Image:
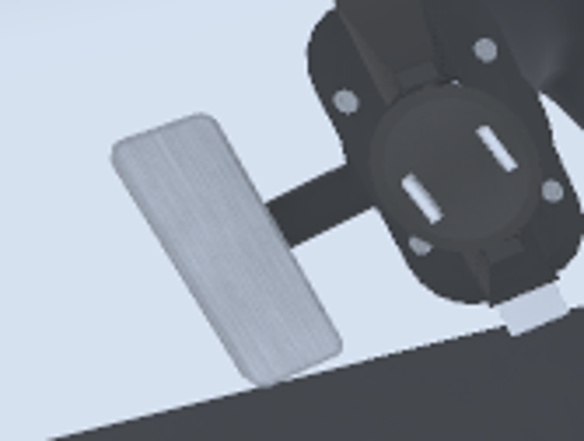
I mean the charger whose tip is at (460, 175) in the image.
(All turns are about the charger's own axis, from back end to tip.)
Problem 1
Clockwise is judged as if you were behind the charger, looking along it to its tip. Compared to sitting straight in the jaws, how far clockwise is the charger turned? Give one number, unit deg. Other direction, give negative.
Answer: 12

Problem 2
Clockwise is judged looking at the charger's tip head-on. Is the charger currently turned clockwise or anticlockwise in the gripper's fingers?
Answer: anticlockwise

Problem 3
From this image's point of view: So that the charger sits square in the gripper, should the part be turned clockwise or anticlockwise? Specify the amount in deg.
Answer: 12° clockwise
